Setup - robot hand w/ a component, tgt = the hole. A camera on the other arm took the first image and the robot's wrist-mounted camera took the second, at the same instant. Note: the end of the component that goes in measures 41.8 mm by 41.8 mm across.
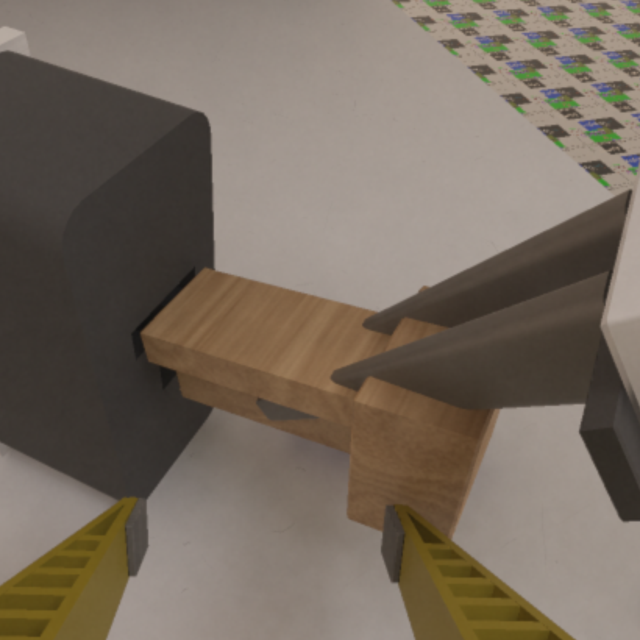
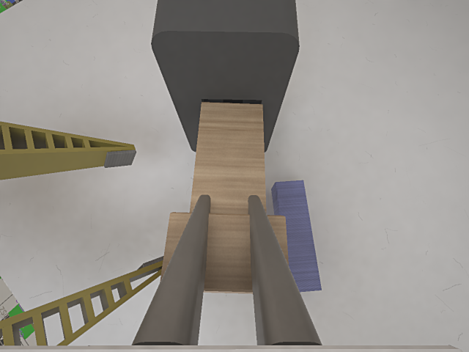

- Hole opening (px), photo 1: (169, 340)
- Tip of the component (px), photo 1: (181, 343)
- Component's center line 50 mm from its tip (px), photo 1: (298, 379)
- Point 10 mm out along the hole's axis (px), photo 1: (191, 350)
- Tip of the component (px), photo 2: (231, 121)
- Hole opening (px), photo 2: (231, 115)
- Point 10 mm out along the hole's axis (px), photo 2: (231, 127)
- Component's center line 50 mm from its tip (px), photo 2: (229, 180)
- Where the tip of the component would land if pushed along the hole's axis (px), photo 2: (231, 115)
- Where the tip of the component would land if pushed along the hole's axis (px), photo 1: (169, 338)
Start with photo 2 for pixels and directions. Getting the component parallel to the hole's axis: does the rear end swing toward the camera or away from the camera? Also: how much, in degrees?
Away, 8°
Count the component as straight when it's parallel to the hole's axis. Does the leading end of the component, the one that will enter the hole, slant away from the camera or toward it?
away
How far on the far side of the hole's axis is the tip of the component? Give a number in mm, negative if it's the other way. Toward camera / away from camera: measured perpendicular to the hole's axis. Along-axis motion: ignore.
-1.3
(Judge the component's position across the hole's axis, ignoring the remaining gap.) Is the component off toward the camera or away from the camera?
toward the camera
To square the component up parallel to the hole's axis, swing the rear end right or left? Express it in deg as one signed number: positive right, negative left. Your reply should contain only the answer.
+1
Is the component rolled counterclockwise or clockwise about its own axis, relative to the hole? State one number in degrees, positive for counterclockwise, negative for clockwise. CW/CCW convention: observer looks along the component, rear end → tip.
-1
